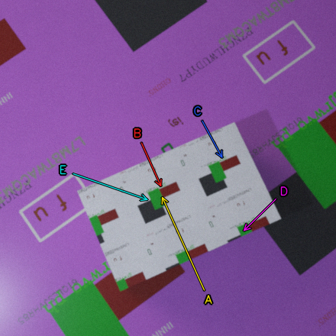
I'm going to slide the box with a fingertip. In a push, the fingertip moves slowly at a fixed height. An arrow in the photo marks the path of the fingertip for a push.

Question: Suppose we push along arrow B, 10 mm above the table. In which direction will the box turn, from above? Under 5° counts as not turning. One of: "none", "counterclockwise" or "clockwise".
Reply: none
